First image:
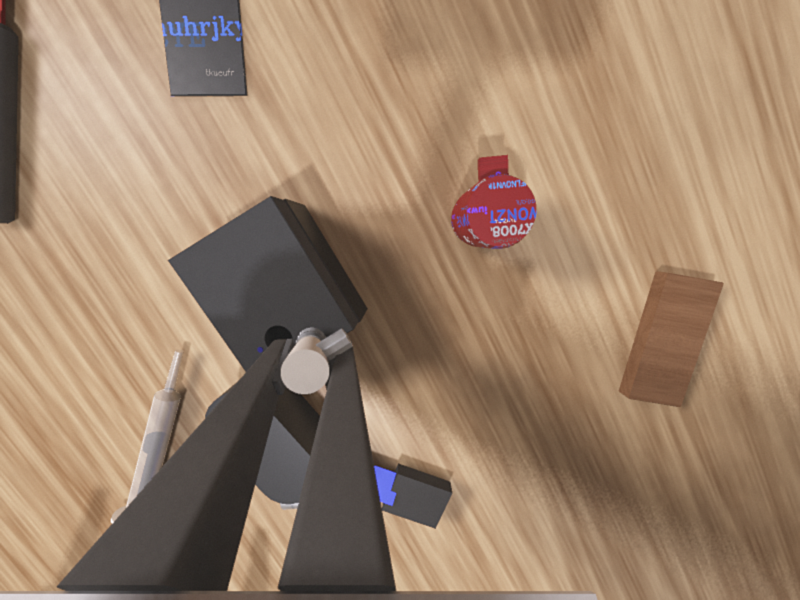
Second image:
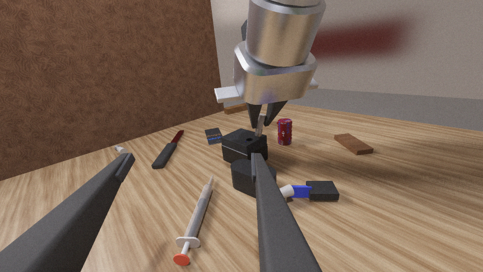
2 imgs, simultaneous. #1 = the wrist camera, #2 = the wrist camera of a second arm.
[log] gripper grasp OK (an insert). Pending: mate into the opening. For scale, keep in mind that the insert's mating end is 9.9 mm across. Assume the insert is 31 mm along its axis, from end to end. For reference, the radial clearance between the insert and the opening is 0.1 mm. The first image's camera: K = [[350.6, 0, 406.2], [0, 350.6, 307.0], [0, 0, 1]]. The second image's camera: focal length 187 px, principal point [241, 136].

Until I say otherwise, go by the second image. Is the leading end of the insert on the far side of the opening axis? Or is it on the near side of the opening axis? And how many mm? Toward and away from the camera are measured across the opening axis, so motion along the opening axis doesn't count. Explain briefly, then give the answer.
The second image: tip at [258, 135], opening at [249, 139]
The first image: tip at [311, 340], opening at [278, 339]
Let g be the gap along the axis, d the offset away from the second image's camera, and s the offset to the right in the second image
s ≈ 12.3 mm
In the second image it looks 5.0 mm out along the axis: 0.91 g + 0.42 d - 0.01 s = 5.0
In the first image it looks -8.0 mm out along the axis: 0.43 g - 0.74 d - 0.52 s = -8.0
Solving: g = 3.7 mm, d = 4.3 mm
=> far side, 4.3 mm
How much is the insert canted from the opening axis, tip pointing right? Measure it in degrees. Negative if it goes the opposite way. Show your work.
Tip at [258, 135]
30 mm back along its center line: [261, 114]
If it were straight, that would be at [257, 115]
The difference has a component of 4.2 px right
At about 0.74 px/mm, that's 4.2 / 0.74 = 5.7 mm
Its back end leans asin(5.7 / 30) = 11° that way, so its tip points left
=> -11
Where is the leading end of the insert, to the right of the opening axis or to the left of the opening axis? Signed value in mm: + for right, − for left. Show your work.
Tip at [258, 135], opening at [249, 139]
Gap along the axis ≈ 3.6 mm
Pushed straight in, it lands at [258, 137]
Its miss has a component of 8.7 px right
Scale that way ≈ 0.7 px/mm
Offset = 8.7 / 0.7 = 12.4 mm
=> +12.4
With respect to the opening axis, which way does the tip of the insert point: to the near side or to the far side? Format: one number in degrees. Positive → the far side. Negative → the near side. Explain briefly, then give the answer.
If it were straight, the insert would be seen about 66° from end-on
It's seen about 71° from end-on
Its back end leans 71 - 66 = 5° to the far side, so its tip points to the near side
=> -5
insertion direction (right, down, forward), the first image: [0.00, -0.19, 0.98]
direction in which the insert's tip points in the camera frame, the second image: [-0.11, 0.94, 0.34]
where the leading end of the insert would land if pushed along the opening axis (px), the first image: [314, 338]
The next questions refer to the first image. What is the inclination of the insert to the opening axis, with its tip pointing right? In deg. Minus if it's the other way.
-12
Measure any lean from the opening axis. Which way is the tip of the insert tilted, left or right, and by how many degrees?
Left, 12 degrees
